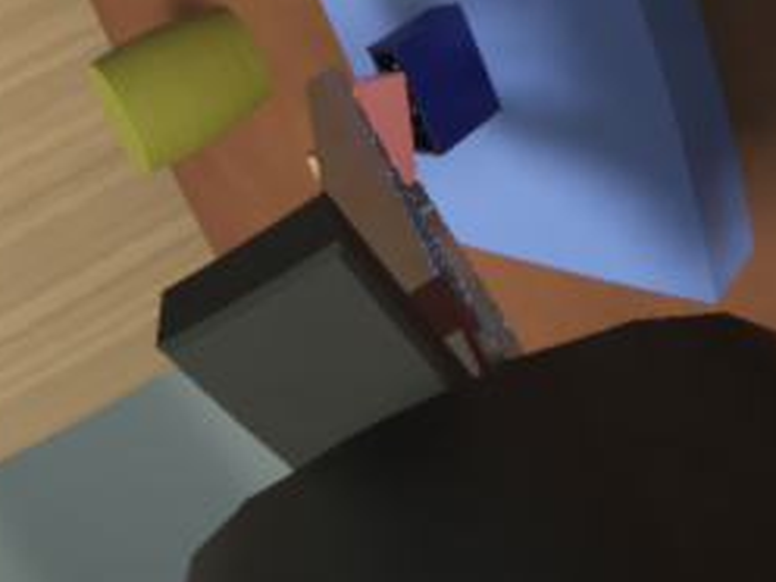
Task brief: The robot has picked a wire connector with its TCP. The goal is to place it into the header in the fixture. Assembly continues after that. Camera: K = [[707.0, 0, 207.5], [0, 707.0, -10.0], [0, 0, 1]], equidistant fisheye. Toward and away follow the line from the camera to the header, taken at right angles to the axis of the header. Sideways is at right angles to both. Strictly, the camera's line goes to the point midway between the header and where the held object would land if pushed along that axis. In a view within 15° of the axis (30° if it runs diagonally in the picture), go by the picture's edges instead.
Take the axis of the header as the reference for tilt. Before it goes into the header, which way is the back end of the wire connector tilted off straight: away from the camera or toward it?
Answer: The back end is tilted 12° toward the camera.
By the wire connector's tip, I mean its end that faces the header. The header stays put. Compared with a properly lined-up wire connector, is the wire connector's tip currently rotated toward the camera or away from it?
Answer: The tip is rotated 12° away from the camera.
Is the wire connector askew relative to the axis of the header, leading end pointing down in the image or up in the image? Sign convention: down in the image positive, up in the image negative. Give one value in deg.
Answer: 14
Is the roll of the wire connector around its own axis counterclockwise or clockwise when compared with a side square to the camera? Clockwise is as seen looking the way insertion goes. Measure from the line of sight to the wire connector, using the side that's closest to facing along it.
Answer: Clockwise
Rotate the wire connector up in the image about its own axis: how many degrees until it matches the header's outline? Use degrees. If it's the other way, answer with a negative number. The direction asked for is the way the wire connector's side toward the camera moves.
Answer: 2
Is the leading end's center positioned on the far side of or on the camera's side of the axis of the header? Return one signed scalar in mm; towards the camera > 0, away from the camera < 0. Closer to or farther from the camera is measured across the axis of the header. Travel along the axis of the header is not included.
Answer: 1
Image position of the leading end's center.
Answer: (400, 126)
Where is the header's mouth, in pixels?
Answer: (404, 101)
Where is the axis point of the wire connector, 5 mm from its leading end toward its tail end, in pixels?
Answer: (384, 131)
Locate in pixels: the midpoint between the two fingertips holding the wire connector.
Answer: (364, 133)
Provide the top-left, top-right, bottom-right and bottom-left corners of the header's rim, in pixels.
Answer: (372, 53), (393, 51), (435, 150), (413, 147)
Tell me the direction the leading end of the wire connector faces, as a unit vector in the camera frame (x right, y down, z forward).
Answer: [0.89, -0.12, 0.44]
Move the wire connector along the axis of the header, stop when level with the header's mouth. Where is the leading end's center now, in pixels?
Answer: (415, 115)
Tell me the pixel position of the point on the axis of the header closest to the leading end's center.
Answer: (388, 112)
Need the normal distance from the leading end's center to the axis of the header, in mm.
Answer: 5 mm
